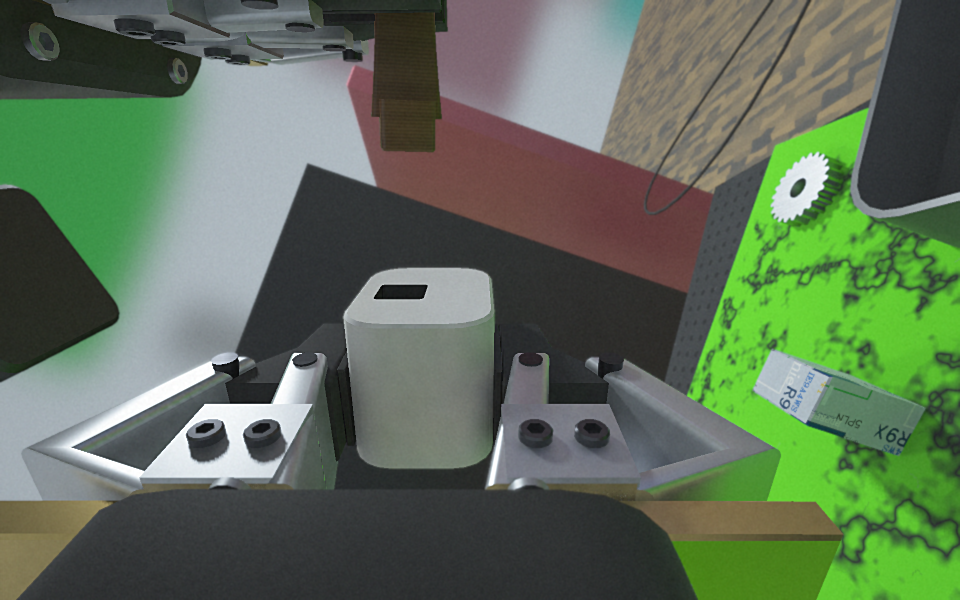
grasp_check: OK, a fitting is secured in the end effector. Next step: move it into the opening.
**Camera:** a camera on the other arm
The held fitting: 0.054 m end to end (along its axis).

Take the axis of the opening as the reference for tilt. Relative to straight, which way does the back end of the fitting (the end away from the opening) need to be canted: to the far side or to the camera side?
Far side
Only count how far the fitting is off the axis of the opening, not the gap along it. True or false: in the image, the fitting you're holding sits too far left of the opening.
False
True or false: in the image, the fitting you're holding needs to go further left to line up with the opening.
True
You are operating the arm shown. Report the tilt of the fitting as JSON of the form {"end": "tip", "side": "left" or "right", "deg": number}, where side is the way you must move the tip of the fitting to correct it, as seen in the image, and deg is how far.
{"end": "tip", "side": "right", "deg": 2}
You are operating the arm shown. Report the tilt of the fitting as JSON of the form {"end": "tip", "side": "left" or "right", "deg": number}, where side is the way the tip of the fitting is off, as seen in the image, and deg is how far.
{"end": "tip", "side": "left", "deg": 2}
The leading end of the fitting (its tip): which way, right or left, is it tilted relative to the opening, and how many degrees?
Left, 2°
